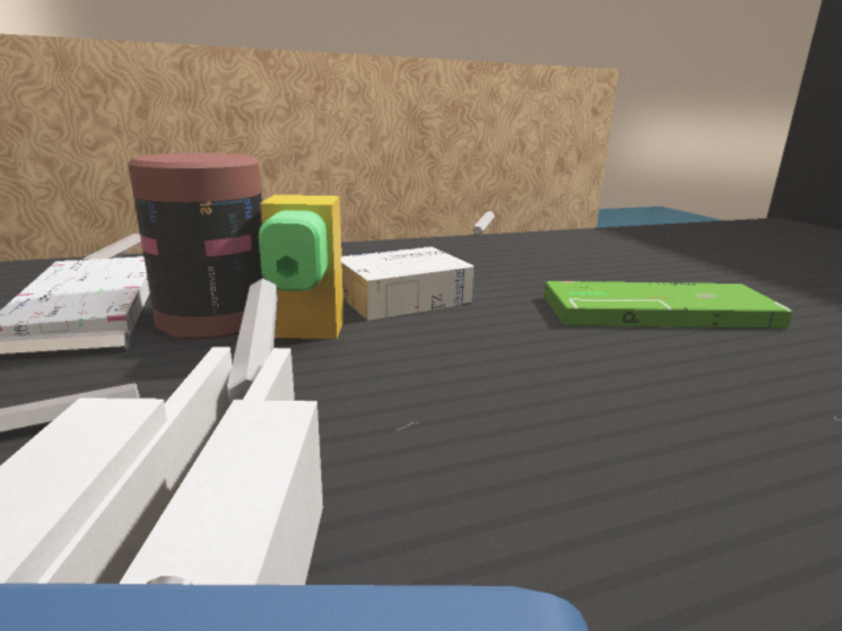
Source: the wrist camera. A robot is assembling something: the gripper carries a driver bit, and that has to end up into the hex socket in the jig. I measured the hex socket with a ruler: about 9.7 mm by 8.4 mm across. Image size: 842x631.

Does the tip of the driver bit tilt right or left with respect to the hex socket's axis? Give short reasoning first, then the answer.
Tip at [263, 291]
50 mm back along its center line: [254, 355]
If it were straight, that would be at [209, 357]
The difference has a component of 43.8 px right
At about 4.14 px/mm, that's 43.8 / 4.14 = 10.6 mm
Its tail end leans asin(10.6 / 50) = 12° that way, so its tip points left
Answer: Left
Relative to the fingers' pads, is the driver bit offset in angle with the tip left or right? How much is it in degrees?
12 deg left
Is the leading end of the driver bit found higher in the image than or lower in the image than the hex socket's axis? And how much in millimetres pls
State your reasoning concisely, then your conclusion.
Tip at [263, 291], hex socket at [287, 267]
Gap along the axis ≈ 33.0 mm
Pushed straight in, it lands at [286, 264]
Its miss has a component of 2.6 px up in the image
Scale that way ≈ 2.5 px/mm
Offset = 2.6 / 2.5 = 1.0 mm
Answer: 1.0 mm higher
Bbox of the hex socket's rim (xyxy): [276, 255, 298, 278]
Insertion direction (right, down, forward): [-0.01, -0.36, 0.93]
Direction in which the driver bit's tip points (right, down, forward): [-0.22, -0.35, 0.91]
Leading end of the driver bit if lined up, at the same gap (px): [265, 294]
